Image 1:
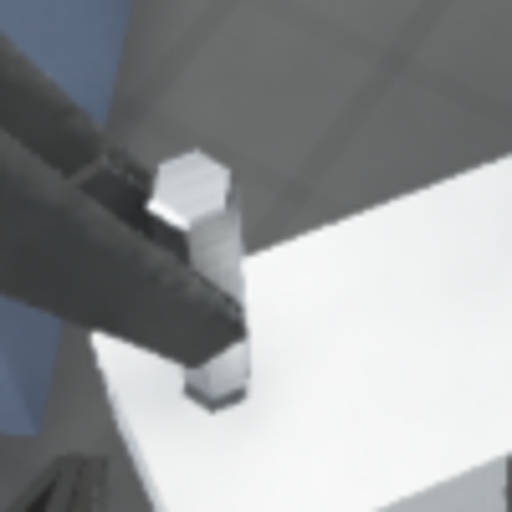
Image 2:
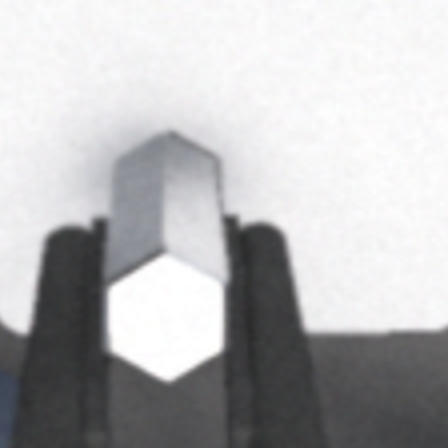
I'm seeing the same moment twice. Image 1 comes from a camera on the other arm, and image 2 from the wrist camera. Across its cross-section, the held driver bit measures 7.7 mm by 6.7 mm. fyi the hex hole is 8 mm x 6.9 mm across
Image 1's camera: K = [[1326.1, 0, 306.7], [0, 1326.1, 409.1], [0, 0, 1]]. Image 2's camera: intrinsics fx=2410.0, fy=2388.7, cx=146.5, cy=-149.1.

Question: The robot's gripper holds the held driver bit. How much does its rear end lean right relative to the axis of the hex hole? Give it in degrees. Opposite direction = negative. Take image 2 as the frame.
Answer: 2
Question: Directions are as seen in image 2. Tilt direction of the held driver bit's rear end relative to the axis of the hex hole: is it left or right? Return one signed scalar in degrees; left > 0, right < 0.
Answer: -2
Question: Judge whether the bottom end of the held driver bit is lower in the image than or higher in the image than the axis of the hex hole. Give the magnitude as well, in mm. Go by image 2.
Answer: 0 mm
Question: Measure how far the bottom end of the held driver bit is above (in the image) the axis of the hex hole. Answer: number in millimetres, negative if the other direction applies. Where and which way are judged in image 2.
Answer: 0
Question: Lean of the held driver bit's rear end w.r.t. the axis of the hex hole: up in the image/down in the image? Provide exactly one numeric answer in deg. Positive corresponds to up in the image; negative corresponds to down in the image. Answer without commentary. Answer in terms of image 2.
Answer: -1
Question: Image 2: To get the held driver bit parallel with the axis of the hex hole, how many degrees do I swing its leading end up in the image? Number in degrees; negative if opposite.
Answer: -1
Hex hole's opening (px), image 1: (216, 381)
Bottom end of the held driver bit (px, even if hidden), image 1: (217, 367)
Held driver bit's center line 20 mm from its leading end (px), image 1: (204, 275)
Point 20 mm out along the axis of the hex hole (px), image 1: (203, 284)
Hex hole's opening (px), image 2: (172, 186)
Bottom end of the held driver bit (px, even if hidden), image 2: (163, 185)
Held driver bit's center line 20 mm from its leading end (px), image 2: (165, 253)
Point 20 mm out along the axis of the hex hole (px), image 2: (163, 249)
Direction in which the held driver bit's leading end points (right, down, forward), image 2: [0.00, -0.07, 1.00]
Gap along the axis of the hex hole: 2 mm
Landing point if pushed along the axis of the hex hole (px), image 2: (164, 179)
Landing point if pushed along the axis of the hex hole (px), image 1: (218, 375)
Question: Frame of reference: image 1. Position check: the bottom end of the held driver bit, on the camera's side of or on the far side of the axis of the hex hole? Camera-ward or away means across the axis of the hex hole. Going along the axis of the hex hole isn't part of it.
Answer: Far side
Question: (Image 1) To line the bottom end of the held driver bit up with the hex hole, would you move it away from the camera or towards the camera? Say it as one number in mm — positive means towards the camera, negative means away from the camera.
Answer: 1
